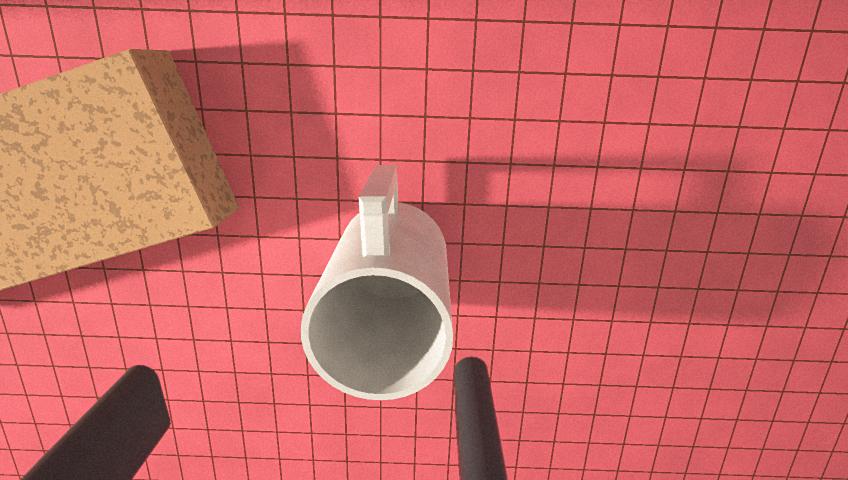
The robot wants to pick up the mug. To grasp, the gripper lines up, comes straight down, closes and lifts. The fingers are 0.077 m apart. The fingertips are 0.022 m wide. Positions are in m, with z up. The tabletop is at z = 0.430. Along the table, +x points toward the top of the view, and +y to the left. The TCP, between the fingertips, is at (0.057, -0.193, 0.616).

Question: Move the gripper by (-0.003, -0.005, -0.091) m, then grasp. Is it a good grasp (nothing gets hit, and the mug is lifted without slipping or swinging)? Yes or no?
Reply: No

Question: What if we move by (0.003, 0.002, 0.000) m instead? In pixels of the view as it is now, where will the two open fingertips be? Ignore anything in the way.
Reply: (154, 390) and (445, 383)

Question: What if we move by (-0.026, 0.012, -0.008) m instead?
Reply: (157, 451) and (412, 446)

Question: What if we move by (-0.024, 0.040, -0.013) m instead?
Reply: (74, 431) and (320, 426)
